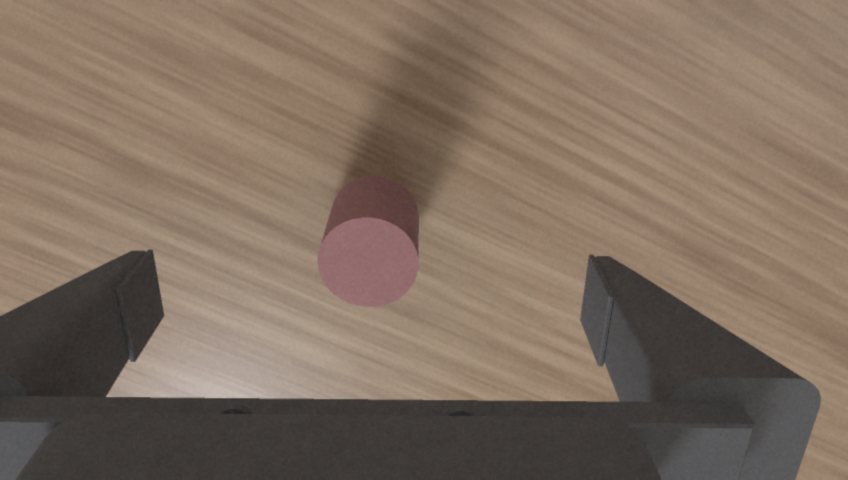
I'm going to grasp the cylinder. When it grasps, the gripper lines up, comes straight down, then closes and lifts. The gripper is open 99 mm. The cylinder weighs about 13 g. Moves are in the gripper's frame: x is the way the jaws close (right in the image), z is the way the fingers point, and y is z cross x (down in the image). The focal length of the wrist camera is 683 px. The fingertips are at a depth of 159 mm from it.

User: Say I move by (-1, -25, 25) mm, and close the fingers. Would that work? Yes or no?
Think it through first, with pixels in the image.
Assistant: Open fingertips: (174, 147) and (570, 152)
Their height above the table: 17 mm
Way in: clear.
Between the pads: nothing. They close 4 mm to the side of it.
Answer: No
